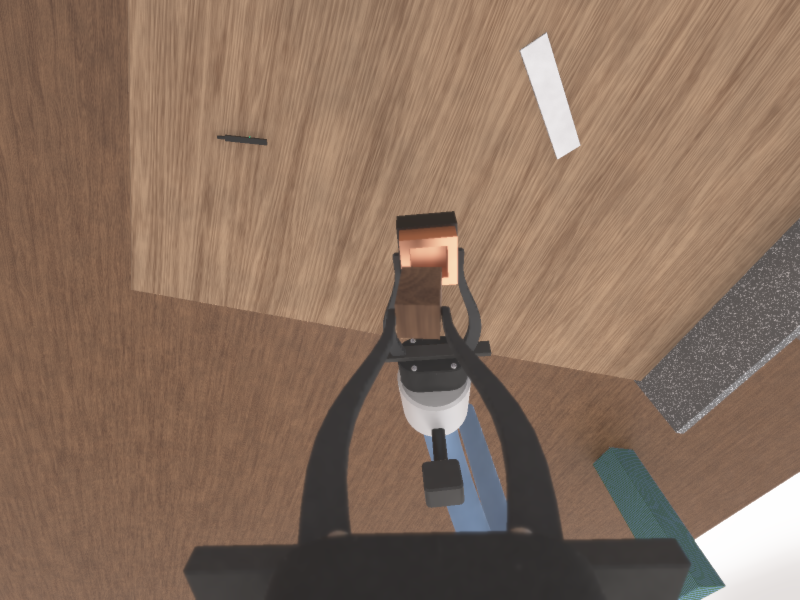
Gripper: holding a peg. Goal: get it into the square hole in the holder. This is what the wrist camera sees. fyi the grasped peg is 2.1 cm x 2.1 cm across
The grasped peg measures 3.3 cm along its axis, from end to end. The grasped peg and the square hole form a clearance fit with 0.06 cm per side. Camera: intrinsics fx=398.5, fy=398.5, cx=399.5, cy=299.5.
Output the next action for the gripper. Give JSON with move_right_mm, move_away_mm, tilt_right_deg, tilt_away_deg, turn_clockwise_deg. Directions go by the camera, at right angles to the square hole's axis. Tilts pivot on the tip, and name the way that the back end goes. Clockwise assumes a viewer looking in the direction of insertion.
{"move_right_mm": 4.8, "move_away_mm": 3.4, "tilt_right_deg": 6, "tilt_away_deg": 1, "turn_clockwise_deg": -2}

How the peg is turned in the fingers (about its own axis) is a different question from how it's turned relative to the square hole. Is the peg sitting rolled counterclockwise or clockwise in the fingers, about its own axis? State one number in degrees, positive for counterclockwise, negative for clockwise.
0

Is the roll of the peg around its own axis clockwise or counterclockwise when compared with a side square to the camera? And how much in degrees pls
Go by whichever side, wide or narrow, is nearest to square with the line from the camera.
7 degrees counterclockwise
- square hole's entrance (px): (429, 263)
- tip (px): (422, 283)
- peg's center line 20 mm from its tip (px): (419, 305)
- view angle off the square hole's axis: 33 degrees
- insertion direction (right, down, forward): [0.00, -0.61, 0.79]
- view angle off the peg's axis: 35 degrees
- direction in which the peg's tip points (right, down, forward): [0.11, -0.61, 0.79]
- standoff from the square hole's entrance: 24.3 mm
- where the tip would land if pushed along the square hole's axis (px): (420, 259)
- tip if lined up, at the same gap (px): (431, 287)
